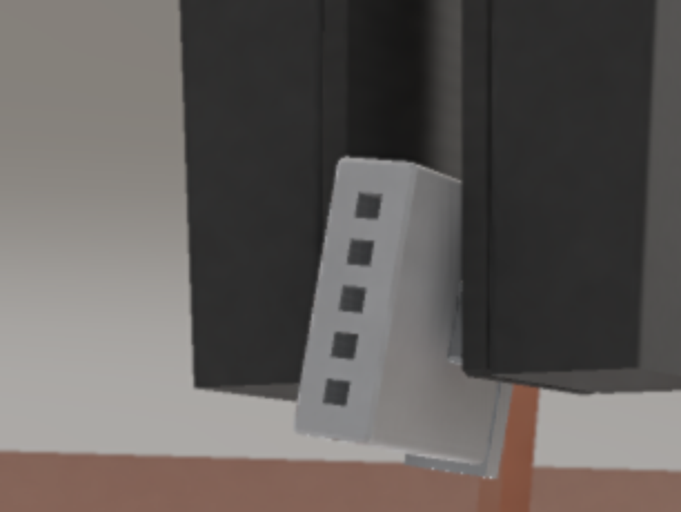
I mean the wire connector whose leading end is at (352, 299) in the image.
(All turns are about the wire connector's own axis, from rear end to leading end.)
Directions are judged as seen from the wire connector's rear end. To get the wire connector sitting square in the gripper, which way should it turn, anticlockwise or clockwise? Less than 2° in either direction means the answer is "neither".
Clockwise
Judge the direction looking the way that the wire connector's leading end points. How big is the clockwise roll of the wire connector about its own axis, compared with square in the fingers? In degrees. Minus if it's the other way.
-9
